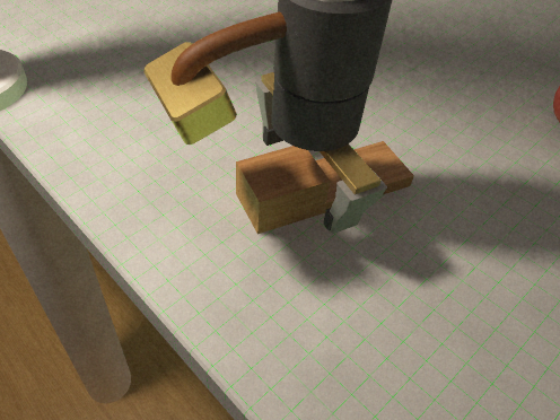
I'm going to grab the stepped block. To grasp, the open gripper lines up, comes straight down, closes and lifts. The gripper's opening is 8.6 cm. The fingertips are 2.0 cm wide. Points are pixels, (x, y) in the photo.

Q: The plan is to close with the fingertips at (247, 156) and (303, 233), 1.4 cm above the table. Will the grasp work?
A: Yes.
